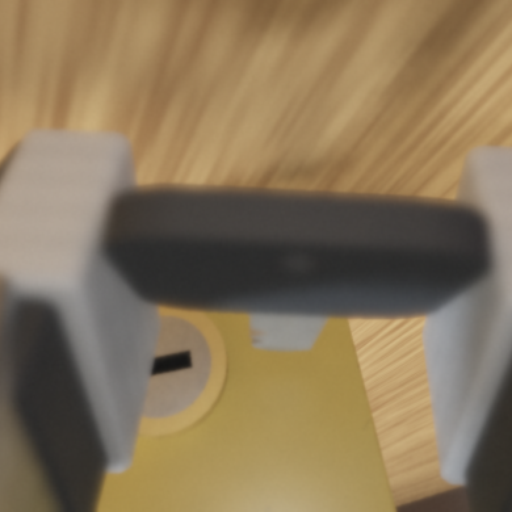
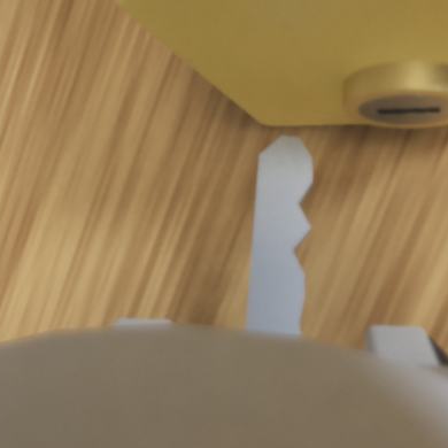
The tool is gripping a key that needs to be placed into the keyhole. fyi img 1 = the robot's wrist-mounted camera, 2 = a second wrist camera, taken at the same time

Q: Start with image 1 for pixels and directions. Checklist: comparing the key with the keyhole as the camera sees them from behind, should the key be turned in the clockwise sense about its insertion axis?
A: No
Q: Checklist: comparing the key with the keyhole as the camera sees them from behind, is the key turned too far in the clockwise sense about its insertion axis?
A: Yes
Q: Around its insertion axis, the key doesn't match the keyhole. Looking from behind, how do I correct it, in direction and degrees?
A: Counter-clockwise by 14°
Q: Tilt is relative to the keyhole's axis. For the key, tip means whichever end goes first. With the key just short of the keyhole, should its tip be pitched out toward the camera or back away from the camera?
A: Out toward the camera
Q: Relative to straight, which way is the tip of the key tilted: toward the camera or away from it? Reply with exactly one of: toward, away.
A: away
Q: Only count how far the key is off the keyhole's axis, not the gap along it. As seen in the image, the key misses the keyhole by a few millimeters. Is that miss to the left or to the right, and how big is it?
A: To the right, 16.7 mm
